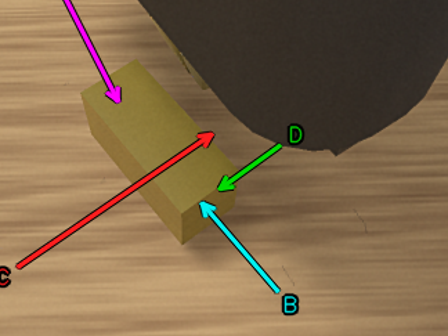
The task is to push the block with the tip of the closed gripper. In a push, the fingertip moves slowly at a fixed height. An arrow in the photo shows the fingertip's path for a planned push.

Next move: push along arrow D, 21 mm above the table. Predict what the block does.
It slides, and turns clockwise by about 20° (seen from above).
